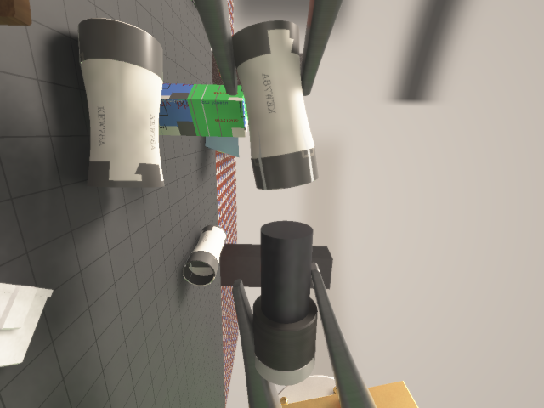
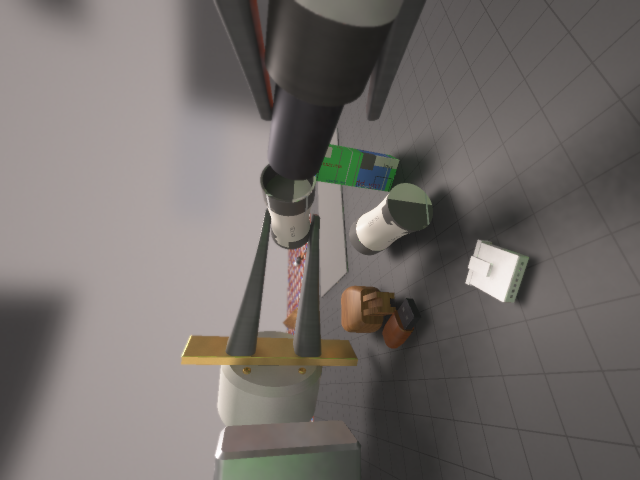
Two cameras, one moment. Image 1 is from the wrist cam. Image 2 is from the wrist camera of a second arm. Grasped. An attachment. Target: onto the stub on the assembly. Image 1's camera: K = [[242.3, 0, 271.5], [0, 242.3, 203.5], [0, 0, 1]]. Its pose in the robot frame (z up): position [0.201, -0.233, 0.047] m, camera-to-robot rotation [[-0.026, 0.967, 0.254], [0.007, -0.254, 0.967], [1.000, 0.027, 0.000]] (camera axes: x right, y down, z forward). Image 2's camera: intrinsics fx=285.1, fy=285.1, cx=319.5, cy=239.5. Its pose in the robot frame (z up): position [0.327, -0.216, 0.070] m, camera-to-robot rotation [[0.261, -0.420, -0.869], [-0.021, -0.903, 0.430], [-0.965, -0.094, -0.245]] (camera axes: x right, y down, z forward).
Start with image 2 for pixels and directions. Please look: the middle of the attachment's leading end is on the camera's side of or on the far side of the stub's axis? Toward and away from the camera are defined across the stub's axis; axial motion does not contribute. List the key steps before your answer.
Image 2: leading end at (288, 178), stub at (294, 158)
Image 1: leading end at (287, 182), stub at (286, 229)
Let g be the gap along the axis, d the offset away from image 2's camera, and s the offset to the right in image 2
s ≈ -0.8 mm
In image 2 it looks 10.1 mm out along the axis: 0.67 g - 0.74 d = 10.1
In image 1 it looks 19.8 mm out along the axis: 0.94 g + 0.34 d - 0.08 s = 19.8
Solving: g = 19.5 mm, d = 4.0 mm
=> far side
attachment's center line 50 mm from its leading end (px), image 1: (265, 51)
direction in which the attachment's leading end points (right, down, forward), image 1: [0.18, 0.95, 0.25]
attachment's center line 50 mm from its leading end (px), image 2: (291, 228)
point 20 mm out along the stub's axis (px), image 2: (288, 186)
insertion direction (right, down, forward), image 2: [0.24, -0.42, -0.88]
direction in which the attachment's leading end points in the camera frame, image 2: [0.06, -0.43, -0.90]
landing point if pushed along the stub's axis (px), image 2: (294, 150)
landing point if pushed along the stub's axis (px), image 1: (286, 225)

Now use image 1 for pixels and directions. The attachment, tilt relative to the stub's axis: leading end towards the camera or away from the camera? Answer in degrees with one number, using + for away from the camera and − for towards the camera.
+1
